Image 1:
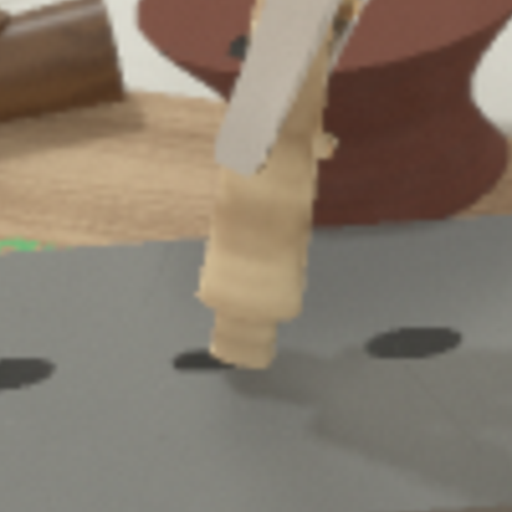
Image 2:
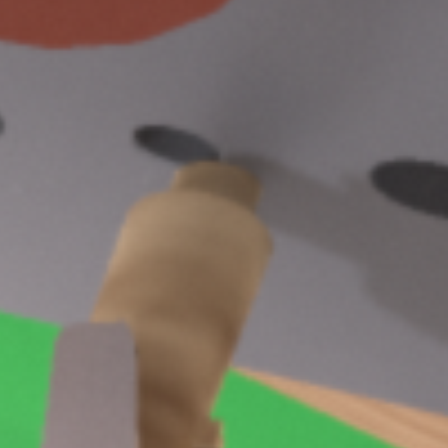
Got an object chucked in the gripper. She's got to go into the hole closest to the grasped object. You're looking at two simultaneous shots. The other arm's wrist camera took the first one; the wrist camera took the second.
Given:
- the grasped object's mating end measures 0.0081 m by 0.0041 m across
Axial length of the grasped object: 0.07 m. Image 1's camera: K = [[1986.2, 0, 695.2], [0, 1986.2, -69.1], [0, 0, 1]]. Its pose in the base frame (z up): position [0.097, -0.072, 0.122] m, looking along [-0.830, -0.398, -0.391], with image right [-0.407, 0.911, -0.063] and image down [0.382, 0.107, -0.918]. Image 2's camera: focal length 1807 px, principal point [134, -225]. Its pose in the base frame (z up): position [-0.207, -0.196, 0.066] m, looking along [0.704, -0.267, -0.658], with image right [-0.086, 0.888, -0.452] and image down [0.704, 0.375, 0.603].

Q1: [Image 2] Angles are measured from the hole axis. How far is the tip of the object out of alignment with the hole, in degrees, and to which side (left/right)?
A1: 6 degrees, left

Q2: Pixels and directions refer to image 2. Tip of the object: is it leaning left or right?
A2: Left.

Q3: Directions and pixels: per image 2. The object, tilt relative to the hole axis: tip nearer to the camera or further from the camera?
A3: further

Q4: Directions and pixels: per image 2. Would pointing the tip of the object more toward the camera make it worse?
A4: No

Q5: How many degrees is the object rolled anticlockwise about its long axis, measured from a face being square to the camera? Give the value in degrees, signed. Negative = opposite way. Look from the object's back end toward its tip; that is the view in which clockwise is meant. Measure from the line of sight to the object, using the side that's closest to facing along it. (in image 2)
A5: 18

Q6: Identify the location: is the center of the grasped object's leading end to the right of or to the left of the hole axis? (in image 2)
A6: right

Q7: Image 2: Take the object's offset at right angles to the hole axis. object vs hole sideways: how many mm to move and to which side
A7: 5 mm, left
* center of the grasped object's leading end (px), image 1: [240, 358]
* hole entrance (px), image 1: [209, 358]
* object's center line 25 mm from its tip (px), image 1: [269, 173]
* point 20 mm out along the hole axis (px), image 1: [183, 223]
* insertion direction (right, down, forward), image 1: [0.06, 0.92, 0.39]
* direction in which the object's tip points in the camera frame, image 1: [-0.19, 0.96, 0.20]
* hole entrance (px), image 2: [174, 148]
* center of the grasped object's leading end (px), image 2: [219, 179]
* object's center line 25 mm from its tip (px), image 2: [145, 379]
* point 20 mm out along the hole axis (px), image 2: [70, 323]
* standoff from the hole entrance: 1 mm
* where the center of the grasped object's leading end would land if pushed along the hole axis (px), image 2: [224, 171]
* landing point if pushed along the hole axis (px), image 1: [242, 365]

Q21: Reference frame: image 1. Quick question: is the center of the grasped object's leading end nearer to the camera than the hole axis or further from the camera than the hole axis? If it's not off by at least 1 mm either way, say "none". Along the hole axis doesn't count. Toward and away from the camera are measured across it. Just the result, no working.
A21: nearer

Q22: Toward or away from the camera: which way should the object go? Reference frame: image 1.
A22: Away from the camera

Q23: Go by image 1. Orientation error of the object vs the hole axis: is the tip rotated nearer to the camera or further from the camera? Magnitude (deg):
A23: nearer, 6 deg

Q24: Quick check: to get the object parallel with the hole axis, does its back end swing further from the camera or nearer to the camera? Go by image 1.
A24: nearer
